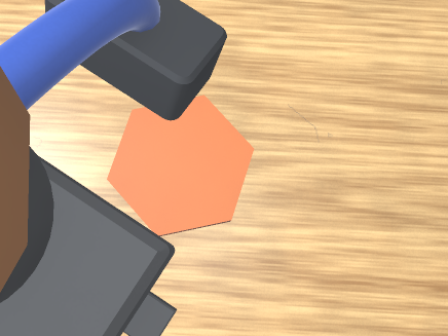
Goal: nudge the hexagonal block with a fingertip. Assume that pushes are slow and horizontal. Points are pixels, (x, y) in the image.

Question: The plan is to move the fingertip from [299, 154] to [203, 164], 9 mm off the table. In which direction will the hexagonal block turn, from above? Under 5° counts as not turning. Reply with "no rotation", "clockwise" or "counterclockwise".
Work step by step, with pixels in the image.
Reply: In the image, it goes mostly left.
The center of mass is at [181, 166].
The push's line passes through the center of mass.
Pushing left, through the center of mass, slides it with almost no turn.
Answer: no rotation
